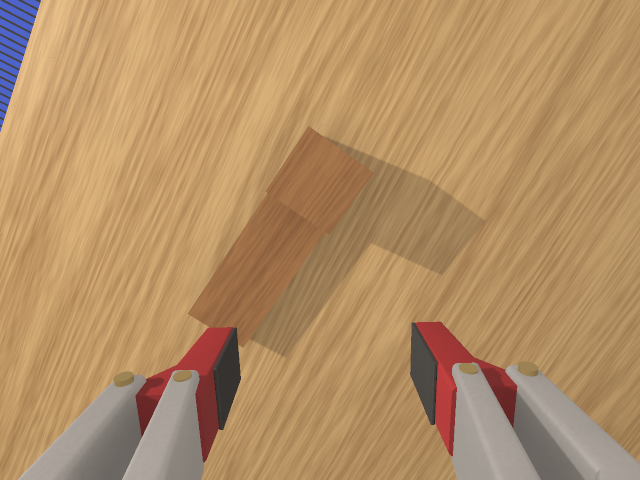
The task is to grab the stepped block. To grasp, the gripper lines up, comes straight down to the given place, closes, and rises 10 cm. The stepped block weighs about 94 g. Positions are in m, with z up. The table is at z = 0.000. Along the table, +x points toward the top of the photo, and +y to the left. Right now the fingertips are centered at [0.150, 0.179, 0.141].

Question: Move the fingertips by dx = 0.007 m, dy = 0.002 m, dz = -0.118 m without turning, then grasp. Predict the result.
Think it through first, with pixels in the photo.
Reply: Open fingertips: [272, 250] and [364, 248]
Their height above the table: 0.023 m
Way in: clear.
Between the pads: nothing. They close 0.003 m to the side of it.
Answer: The fingers miss it, and close on air.

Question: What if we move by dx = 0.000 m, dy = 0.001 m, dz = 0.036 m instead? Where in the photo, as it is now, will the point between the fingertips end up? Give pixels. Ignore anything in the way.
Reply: [324, 422]

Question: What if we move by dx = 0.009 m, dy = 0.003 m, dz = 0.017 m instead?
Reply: [314, 353]

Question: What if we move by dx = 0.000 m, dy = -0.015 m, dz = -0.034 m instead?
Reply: [358, 311]

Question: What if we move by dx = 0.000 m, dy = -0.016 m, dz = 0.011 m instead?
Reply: [374, 369]
